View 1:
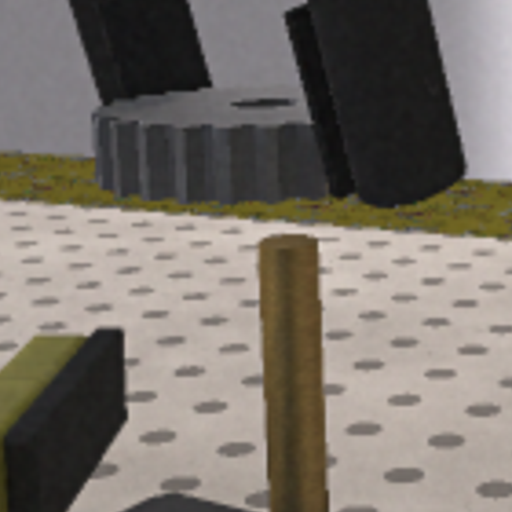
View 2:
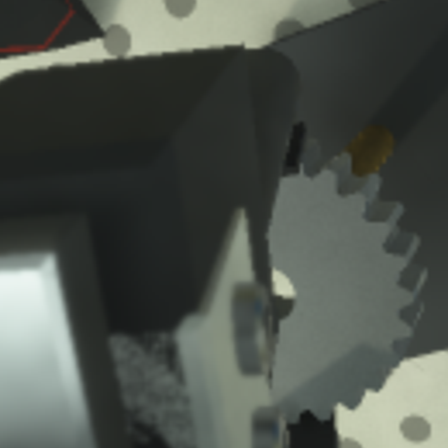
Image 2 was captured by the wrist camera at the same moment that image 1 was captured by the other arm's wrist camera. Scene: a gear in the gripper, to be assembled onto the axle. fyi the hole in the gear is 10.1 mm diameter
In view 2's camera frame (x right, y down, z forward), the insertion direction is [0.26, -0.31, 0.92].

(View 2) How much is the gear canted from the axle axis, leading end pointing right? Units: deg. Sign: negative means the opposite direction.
0
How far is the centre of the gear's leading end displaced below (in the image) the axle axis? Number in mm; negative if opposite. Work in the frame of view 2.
+4.6
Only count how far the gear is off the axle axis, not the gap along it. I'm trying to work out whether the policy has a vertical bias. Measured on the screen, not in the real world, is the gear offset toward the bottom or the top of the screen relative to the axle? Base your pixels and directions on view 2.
Bottom
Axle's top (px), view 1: (287, 241)
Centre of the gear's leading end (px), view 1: (267, 171)
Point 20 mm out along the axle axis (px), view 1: (282, 109)
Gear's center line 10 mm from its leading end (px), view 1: (264, 106)
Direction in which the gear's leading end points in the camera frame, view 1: [0.02, 0.99, 0.15]
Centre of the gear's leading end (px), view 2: (286, 271)
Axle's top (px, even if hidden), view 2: (300, 227)
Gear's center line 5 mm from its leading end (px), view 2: (277, 282)
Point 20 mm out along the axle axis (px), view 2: (264, 268)
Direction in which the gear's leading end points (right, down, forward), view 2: [0.26, -0.31, 0.92]
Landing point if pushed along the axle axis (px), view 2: (303, 250)
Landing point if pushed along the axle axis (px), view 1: (270, 236)
